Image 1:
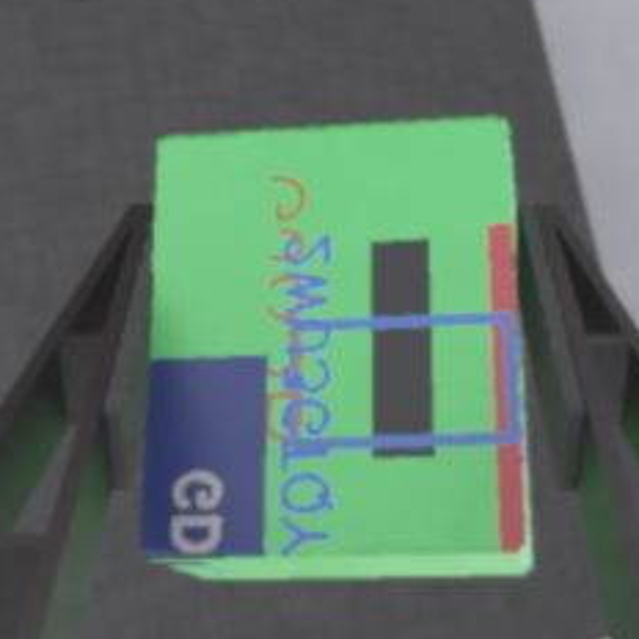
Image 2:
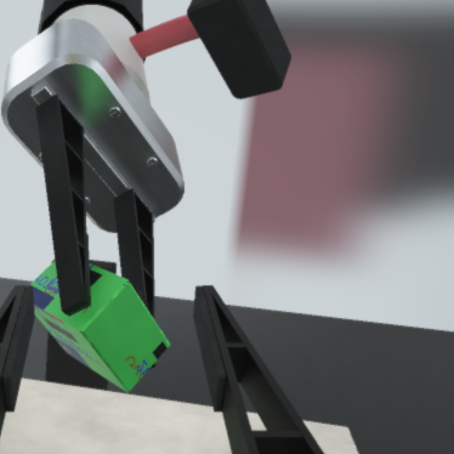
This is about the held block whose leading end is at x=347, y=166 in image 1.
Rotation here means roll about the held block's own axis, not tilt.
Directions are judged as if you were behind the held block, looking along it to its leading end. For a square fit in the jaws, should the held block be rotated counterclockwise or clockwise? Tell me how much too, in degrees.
9° clockwise
